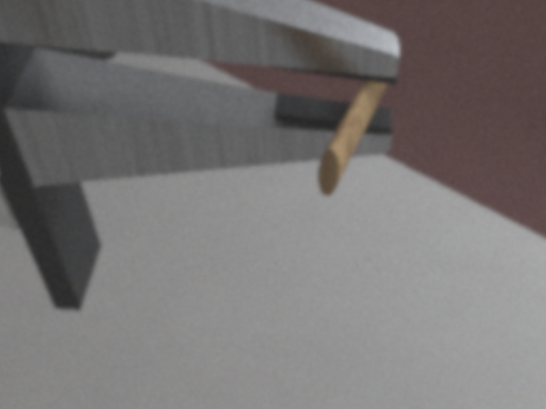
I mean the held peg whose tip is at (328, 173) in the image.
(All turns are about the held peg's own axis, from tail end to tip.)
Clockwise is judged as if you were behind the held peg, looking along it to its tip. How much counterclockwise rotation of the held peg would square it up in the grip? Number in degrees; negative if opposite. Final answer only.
-5
